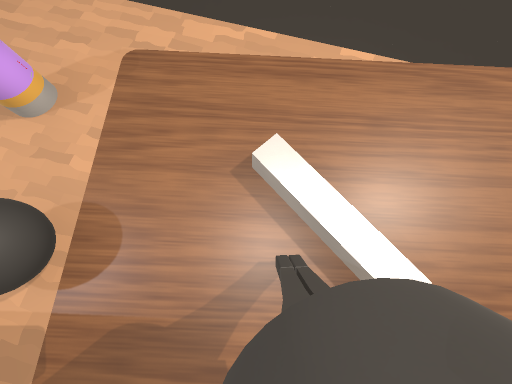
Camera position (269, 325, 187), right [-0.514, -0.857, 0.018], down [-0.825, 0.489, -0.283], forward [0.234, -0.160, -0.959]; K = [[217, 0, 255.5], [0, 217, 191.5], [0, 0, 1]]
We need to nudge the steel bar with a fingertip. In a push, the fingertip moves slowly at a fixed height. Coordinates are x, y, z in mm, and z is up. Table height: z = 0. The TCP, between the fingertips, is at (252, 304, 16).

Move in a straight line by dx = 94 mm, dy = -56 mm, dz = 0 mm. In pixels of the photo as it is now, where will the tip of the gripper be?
(282, 132)

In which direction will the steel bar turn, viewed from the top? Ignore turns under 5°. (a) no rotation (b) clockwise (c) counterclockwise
b
